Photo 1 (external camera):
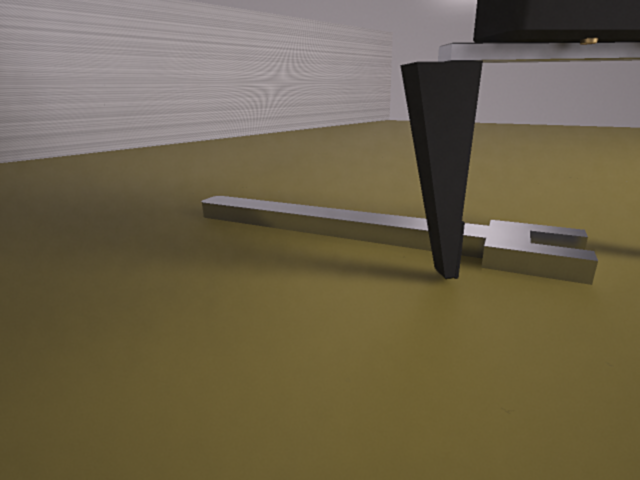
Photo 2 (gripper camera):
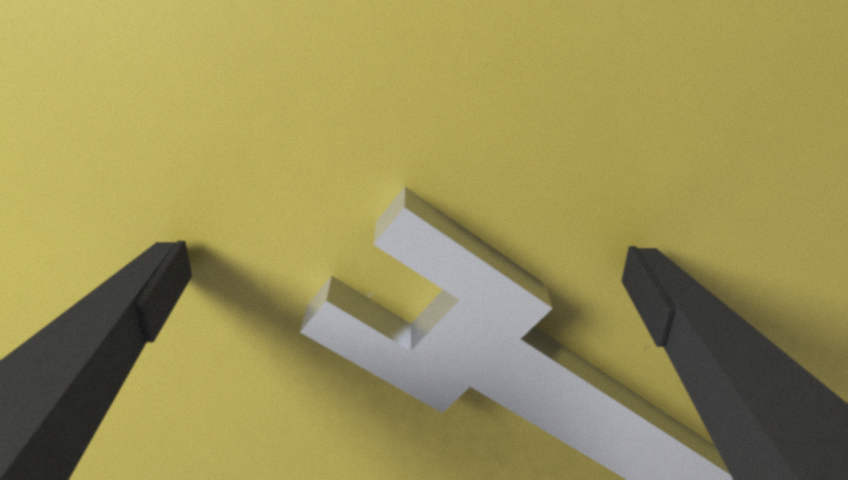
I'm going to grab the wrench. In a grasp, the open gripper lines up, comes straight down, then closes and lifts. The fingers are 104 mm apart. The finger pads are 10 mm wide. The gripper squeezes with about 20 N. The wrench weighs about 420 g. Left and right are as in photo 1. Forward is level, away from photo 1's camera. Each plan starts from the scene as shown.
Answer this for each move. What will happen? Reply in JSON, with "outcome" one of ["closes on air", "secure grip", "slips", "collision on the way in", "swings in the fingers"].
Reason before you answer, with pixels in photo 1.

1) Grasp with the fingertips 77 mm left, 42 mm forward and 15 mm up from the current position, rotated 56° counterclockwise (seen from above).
Open fingertips: (347, 241) and (400, 188)
Their height above the table: 17 mm
Way in: clear.
Between the pads: nothing. They close 6 mm short of it.
Answer: {"outcome": "closes on air"}

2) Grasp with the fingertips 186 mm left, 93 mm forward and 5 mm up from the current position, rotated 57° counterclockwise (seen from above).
Open fingertips: (152, 230) and (250, 189)
Their height above the table: 7 mm
Way in: clear.
The fingers overlap it by 4 mm from their tips.
Width at the pads: 18 mm
Once gripped, the pads press on it head-on.
Weight: about 420 g
Center of mass: (375, 227), 118 mm horizontally from the middle of where it's gripped
That's more twist than the pads can resist.
Answer: {"outcome": "swings in the fingers"}

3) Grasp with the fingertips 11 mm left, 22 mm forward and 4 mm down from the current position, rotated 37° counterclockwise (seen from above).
Open fingertips: (469, 289) and (538, 227)
Their height above the table: -2 mm
Way in: a finger hits the table at (479, 290).
Answer: {"outcome": "collision on the way in"}
